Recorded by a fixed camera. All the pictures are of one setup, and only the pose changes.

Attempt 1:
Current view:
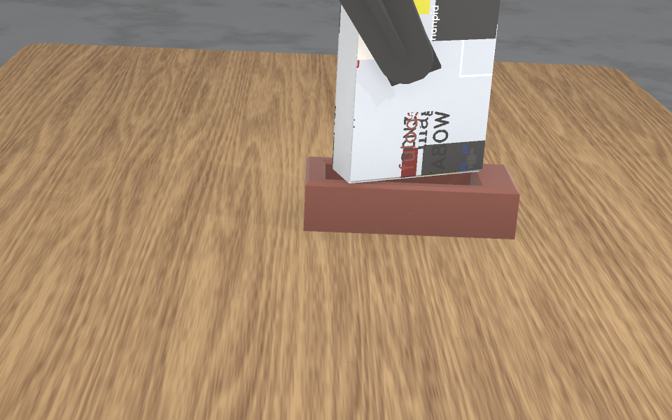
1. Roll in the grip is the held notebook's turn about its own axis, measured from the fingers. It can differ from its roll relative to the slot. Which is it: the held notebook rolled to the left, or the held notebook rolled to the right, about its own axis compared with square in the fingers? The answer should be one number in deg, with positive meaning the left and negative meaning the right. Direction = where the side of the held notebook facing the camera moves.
-28
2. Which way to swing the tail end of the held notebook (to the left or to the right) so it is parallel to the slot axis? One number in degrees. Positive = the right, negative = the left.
0
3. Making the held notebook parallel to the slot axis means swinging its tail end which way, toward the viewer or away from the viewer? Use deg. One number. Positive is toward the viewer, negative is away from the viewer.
-1
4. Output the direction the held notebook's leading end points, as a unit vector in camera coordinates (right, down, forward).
[-0.05, 0.93, 0.37]

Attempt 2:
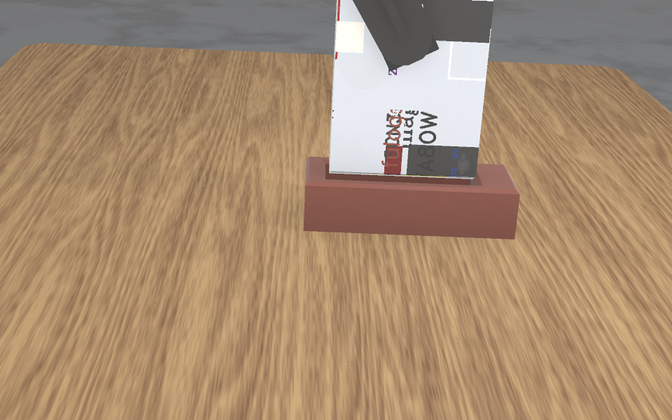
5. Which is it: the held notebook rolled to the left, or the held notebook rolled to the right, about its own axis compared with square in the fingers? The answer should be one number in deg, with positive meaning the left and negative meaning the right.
0
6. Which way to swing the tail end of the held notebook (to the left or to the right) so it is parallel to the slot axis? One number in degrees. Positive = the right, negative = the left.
0
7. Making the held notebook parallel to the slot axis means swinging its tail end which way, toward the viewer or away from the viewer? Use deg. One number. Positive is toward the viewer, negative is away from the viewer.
0
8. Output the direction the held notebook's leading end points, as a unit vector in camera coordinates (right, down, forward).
[-0.05, 0.93, 0.36]

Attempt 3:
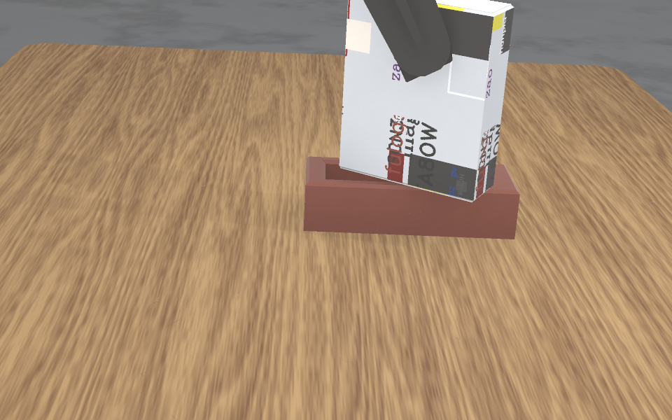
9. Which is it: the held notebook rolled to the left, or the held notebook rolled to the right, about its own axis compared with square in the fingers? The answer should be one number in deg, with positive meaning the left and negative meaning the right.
31
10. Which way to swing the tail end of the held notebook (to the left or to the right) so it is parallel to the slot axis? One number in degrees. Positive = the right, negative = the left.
0
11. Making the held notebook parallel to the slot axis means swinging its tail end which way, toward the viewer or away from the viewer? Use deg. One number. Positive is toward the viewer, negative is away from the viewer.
-3
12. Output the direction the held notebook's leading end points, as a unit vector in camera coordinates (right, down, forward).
[-0.05, 0.91, 0.40]

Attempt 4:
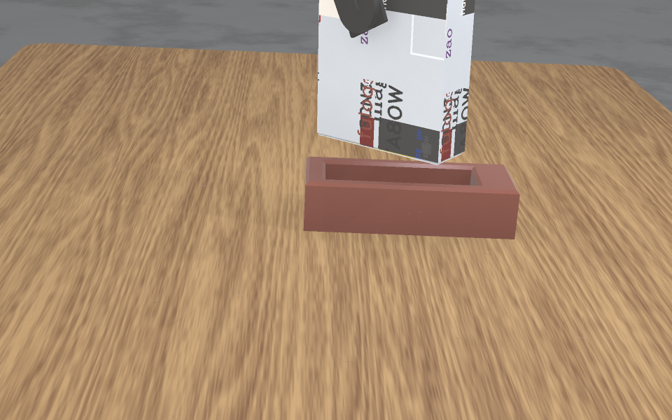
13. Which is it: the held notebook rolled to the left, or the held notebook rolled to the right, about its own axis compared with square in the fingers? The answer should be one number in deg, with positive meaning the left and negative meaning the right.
-11
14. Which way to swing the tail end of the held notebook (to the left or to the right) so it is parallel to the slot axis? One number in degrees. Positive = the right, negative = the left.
2
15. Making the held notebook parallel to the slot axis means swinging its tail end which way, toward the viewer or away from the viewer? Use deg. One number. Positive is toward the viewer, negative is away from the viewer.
0
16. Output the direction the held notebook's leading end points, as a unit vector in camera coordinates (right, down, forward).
[-0.02, 0.93, 0.36]
